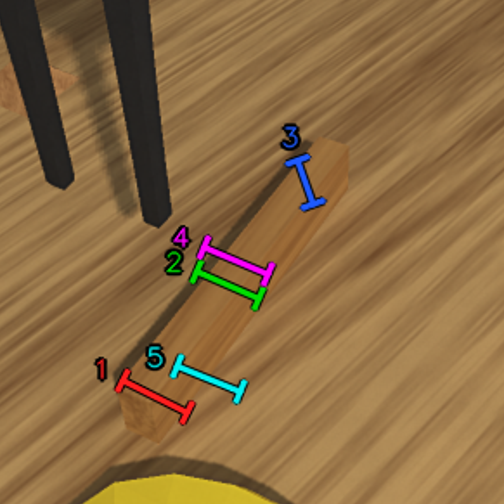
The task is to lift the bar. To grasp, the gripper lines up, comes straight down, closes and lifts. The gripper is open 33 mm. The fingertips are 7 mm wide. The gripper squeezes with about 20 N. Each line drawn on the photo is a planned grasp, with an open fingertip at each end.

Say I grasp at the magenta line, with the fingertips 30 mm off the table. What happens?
The fingers miss it, and close on air.
